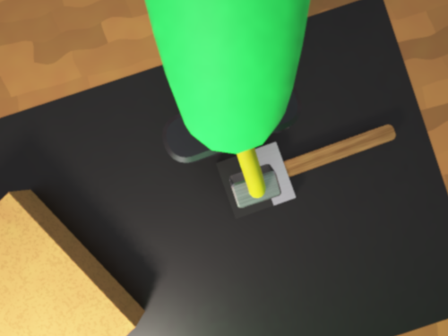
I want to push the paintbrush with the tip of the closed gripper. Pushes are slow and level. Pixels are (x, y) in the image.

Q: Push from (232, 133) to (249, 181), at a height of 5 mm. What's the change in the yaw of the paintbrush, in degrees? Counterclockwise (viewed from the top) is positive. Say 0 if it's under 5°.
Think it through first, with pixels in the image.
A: In the image, it goes mostly down.
The center of mass is at (285, 169).
The push's line passes left of the center of mass.
Pushing down, left of the center of mass, turns it counterclockwise.
Answer: 16
